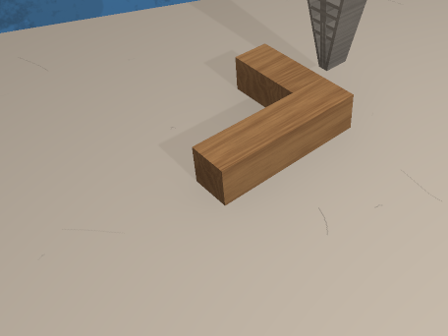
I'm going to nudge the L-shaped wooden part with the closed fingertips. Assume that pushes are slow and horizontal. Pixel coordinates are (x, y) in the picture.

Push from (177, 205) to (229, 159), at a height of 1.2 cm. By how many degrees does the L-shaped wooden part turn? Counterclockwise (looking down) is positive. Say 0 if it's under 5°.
0
